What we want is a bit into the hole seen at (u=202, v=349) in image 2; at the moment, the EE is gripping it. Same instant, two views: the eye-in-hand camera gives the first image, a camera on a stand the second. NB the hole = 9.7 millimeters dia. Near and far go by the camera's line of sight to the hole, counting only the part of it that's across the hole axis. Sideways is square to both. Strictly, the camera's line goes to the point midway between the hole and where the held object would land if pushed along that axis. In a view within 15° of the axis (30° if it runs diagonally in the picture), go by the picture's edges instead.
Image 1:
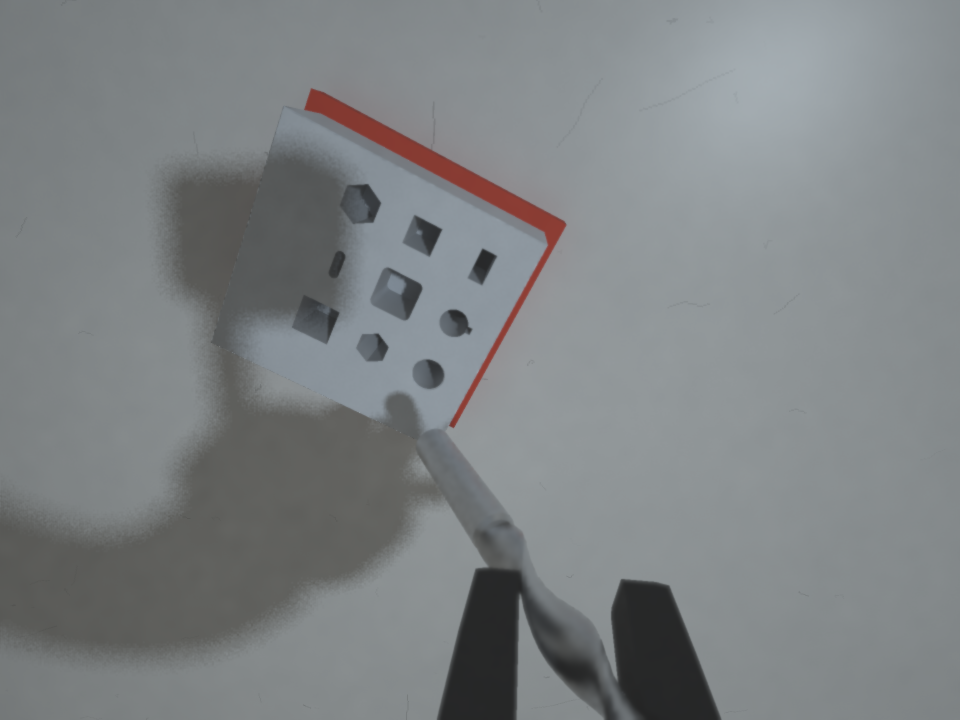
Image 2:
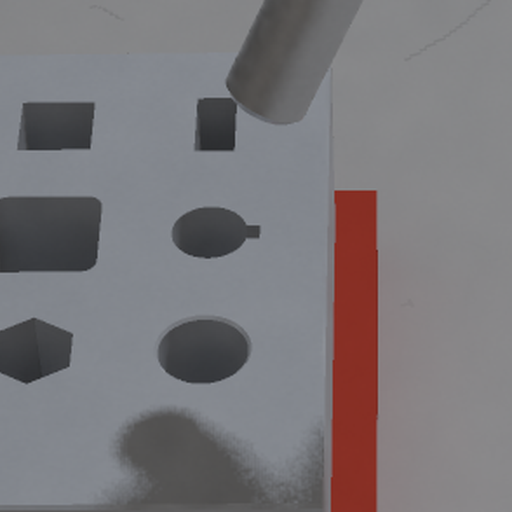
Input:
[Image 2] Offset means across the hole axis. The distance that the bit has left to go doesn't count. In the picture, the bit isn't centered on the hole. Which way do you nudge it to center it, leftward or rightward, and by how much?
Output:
Leftward, 8 mm

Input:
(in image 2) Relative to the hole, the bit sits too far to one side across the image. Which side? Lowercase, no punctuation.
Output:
right

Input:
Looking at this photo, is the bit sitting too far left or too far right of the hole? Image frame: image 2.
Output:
It's sitting too far right.

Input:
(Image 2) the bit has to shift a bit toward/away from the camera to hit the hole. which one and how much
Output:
away, 1 mm

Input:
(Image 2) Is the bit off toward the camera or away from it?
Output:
toward

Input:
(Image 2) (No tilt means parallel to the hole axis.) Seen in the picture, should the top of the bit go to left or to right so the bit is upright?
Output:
left

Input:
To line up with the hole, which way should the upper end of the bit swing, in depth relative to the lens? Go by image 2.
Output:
Toward the lens
